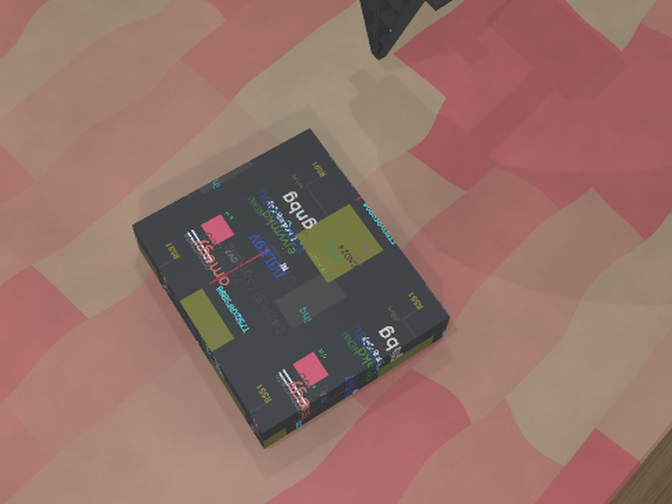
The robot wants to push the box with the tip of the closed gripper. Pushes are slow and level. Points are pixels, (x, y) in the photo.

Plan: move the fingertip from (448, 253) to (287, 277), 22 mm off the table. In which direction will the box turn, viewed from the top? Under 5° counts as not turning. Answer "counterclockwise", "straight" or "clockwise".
straight
